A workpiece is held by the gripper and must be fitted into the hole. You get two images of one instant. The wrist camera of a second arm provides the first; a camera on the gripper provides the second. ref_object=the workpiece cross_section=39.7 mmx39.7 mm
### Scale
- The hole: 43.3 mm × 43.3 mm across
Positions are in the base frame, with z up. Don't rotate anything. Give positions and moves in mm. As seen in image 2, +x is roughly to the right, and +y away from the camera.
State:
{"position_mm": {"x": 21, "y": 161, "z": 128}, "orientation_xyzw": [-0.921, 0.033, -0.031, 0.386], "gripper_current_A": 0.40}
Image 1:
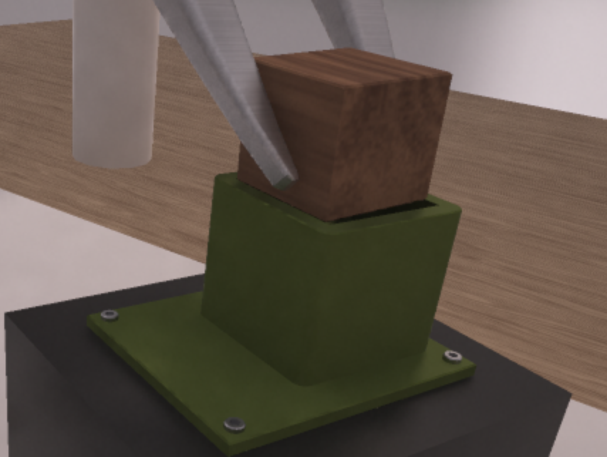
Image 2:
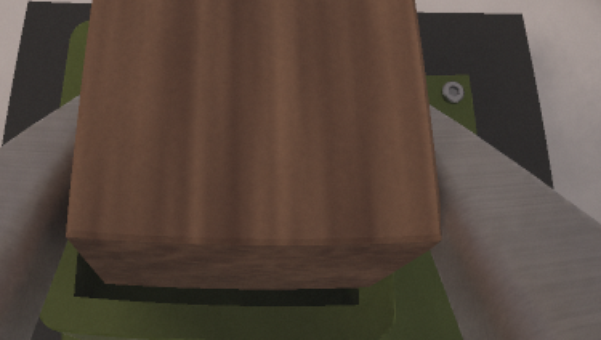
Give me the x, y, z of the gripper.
{"x": 21, "y": 161, "z": 128}
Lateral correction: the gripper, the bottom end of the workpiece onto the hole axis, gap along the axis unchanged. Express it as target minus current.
{"x": -3, "y": 0, "z": 0}
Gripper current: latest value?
0.40 A
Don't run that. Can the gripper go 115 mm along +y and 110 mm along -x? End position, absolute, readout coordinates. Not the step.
{"x": -89, "y": 276, "z": 128}
